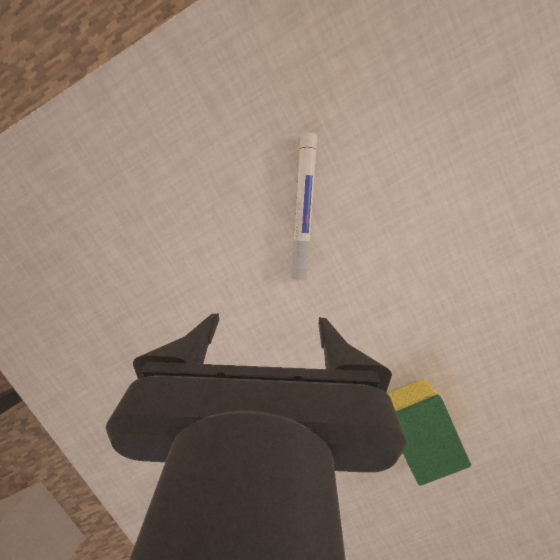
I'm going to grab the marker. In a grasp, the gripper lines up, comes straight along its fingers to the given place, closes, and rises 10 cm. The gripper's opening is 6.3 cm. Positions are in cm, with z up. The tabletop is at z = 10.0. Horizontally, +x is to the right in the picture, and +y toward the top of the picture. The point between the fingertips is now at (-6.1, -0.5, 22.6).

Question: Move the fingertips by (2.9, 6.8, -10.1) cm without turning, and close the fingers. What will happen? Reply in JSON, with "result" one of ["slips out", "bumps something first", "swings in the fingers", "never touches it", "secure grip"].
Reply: {"result": "never touches it"}

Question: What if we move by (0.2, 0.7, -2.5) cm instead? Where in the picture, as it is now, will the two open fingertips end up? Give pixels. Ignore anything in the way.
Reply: (230, 296) and (318, 299)

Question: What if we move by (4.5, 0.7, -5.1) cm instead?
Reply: (290, 288) and (368, 291)
